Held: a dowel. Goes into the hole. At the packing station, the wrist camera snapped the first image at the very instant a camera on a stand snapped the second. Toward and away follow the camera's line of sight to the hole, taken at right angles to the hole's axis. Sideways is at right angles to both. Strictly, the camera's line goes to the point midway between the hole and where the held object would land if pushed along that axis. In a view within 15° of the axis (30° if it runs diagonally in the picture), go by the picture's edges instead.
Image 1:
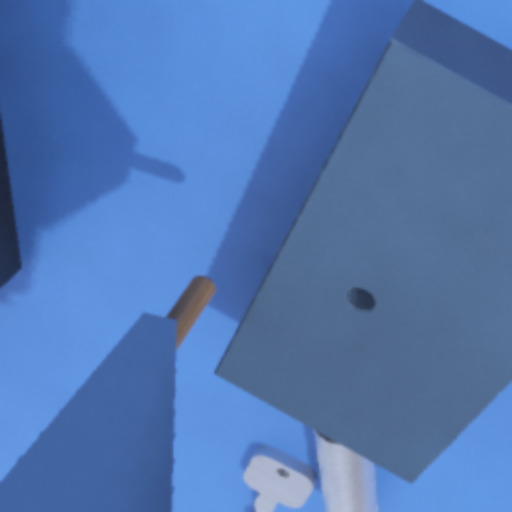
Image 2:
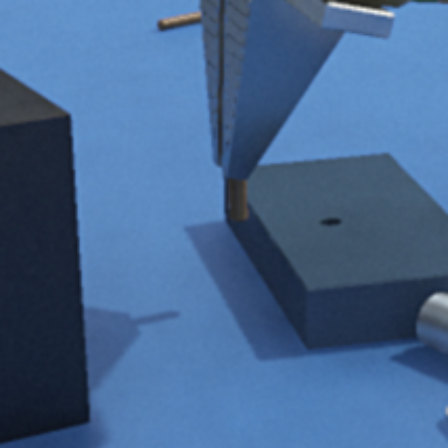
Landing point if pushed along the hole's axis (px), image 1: x=222, y=258
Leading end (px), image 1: x=205, y=282
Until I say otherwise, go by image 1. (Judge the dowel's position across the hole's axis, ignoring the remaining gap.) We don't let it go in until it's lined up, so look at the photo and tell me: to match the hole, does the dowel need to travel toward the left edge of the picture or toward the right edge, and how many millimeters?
Toward the right edge, 28 mm
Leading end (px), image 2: x=238, y=219
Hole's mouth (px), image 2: x=330, y=221
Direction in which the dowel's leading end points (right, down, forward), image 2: [0.02, 0.91, 0.41]
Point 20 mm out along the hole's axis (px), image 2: x=329, y=153
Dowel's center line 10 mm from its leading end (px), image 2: x=237, y=185
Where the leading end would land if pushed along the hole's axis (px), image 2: x=238, y=242
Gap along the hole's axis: 7 mm
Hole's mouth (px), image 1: x=360, y=300
